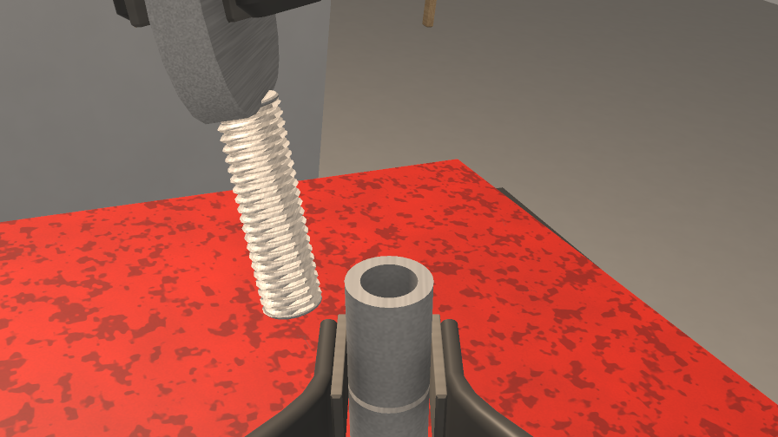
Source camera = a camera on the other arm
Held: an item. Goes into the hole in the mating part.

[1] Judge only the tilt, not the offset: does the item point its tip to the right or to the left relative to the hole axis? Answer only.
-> right
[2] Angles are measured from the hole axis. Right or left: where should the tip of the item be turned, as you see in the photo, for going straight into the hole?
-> left
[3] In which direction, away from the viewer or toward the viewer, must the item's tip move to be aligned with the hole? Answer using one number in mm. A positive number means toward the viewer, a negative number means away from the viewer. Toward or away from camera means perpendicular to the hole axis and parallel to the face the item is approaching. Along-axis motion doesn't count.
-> -19.9
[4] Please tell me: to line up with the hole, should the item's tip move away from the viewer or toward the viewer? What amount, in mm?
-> 19.9 mm away
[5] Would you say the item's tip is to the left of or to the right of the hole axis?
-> left
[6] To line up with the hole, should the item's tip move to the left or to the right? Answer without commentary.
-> right
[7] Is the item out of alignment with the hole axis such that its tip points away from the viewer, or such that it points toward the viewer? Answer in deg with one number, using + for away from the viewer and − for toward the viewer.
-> -9
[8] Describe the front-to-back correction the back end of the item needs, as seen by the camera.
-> Leaning toward the camera
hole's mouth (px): (389, 280)
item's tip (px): (293, 305)
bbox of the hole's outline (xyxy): [360, 264, 417, 297]
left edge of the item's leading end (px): (264, 310)
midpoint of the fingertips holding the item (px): (225, 13)
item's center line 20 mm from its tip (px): (266, 190)
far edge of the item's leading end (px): (295, 291)
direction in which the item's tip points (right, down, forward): [0.15, 0.91, 0.38]
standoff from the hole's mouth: 10.1 mm
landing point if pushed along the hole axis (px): (297, 352)
